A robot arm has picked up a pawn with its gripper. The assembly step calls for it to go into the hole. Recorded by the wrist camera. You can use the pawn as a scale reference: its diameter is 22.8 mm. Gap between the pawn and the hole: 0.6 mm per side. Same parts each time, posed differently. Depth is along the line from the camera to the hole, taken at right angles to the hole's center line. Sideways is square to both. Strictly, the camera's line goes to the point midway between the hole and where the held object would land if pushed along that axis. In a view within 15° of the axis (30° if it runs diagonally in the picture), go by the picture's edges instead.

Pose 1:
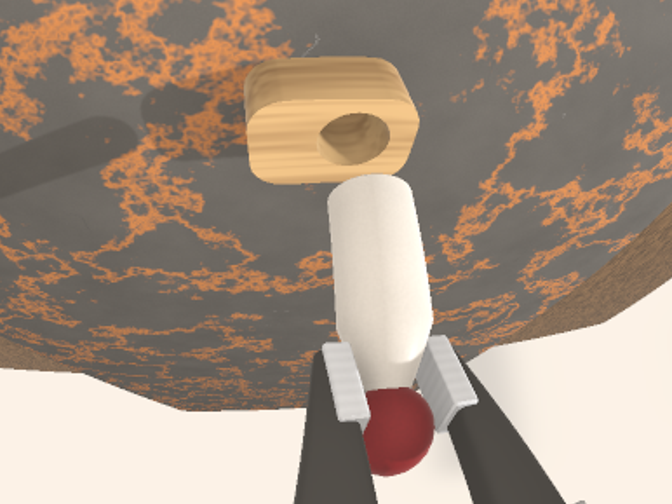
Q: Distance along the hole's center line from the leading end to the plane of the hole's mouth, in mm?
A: 26 mm

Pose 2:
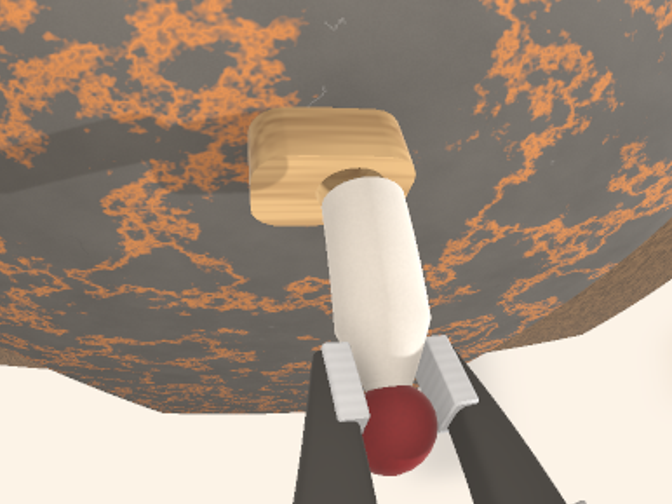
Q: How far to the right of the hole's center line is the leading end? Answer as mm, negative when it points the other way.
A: 3
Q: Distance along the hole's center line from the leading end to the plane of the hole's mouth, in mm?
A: 17 mm

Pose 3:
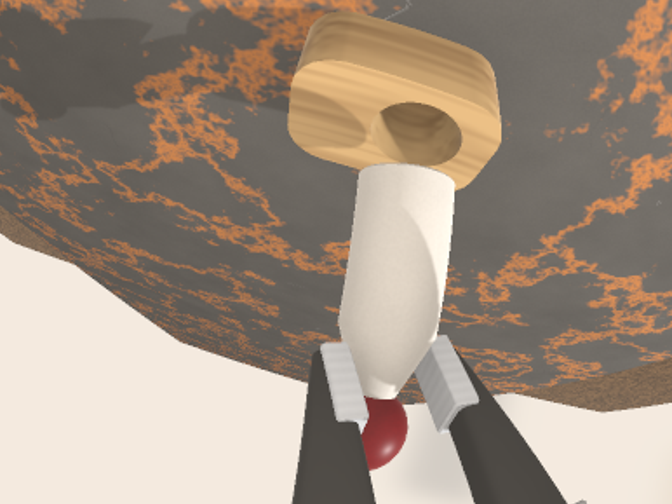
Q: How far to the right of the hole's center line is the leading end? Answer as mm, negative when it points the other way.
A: -1
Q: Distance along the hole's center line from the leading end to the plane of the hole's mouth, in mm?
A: 14 mm

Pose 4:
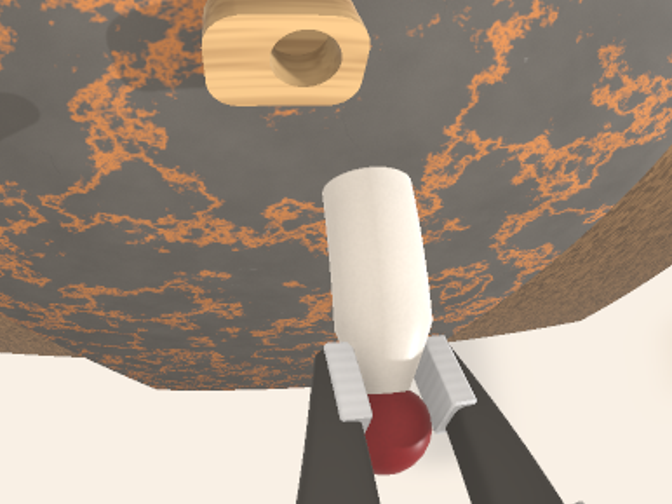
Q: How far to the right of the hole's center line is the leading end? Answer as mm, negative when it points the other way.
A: 8
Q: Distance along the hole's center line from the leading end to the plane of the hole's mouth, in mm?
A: 51 mm

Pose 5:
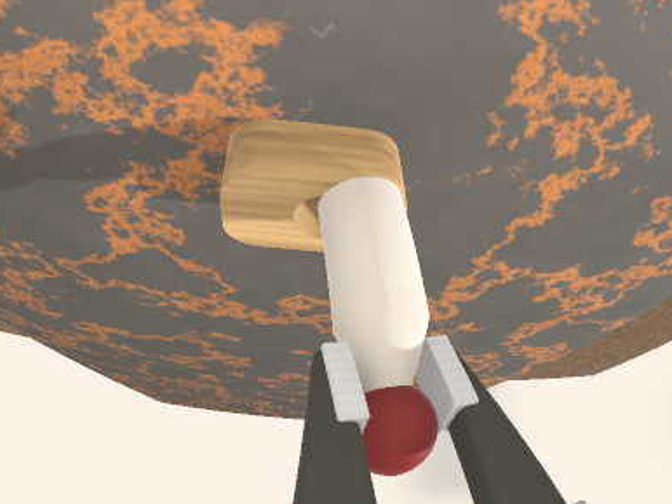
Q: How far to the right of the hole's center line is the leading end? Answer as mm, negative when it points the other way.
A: 8
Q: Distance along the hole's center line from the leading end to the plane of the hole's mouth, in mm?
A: 2 mm
